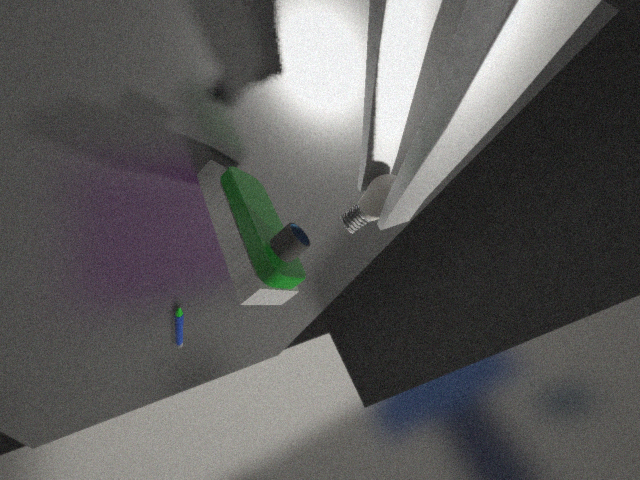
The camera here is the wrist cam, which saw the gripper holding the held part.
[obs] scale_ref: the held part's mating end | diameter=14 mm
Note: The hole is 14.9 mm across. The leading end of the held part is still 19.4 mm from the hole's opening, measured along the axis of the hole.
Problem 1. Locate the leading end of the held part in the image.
x=346, y=224
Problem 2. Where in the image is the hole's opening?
x=300, y=234
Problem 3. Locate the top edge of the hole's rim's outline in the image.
x=291, y=224
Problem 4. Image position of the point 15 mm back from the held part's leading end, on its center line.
x=366, y=210
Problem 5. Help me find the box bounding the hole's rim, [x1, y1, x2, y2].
[290, 223, 309, 245]
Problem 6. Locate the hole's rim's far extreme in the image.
x=303, y=231
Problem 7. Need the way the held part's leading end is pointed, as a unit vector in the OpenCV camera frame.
[-0.74, 0.54, 0.40]
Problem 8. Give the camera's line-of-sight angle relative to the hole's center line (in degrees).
69
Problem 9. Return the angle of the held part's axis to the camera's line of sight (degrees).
73
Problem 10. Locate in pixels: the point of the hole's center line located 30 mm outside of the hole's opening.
x=341, y=199
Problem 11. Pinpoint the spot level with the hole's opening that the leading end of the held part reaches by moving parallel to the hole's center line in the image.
x=323, y=243
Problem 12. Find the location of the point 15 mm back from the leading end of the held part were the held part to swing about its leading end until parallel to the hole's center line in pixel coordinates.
x=366, y=208
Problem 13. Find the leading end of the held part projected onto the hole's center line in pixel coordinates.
x=326, y=212
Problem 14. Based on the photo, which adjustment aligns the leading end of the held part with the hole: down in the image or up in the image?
Up
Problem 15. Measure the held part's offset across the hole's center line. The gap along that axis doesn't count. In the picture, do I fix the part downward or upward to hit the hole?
Fix it upward in the picture.
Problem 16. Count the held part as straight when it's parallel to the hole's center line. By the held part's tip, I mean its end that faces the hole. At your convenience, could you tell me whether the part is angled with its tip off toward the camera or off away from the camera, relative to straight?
Away
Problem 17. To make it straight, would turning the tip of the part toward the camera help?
Yes
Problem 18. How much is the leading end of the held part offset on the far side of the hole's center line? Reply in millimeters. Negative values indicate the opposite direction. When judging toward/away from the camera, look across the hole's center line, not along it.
21.5
